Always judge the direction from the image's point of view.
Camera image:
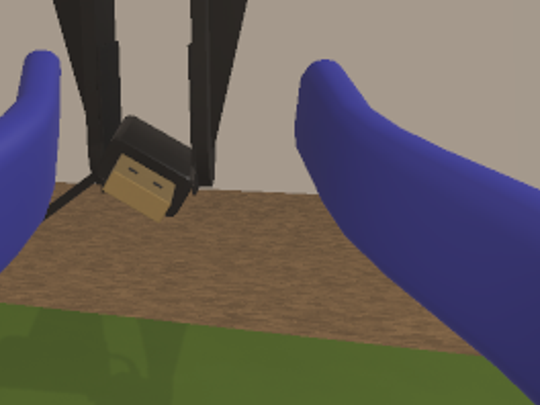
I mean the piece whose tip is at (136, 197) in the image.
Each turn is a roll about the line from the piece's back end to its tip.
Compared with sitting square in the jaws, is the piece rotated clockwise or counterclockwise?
Clockwise
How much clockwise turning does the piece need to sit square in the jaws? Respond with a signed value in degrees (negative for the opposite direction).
-31
